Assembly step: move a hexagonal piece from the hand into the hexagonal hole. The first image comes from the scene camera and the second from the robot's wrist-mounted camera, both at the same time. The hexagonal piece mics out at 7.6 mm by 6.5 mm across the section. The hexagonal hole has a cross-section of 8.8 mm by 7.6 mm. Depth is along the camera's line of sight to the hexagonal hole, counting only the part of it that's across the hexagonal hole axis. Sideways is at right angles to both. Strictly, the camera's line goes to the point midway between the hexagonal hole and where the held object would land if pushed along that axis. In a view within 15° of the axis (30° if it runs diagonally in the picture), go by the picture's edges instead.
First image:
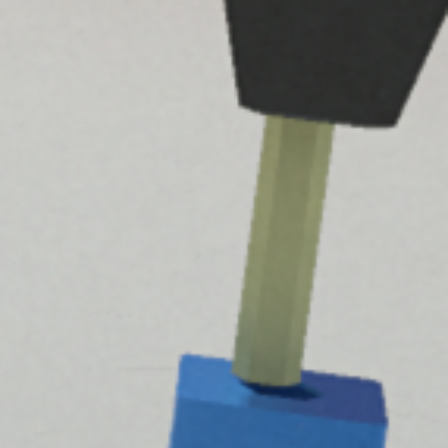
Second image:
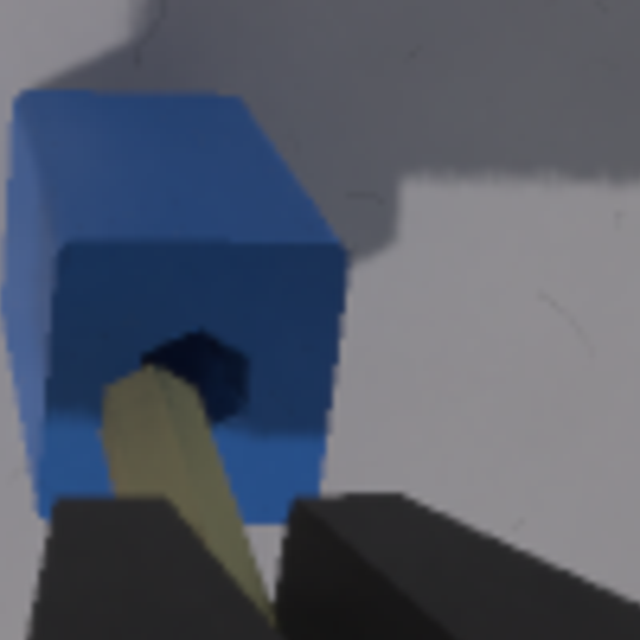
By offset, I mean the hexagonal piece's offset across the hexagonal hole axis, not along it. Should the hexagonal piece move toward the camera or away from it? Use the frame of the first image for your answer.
toward
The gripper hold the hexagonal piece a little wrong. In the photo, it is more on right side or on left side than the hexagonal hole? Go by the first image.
Left side
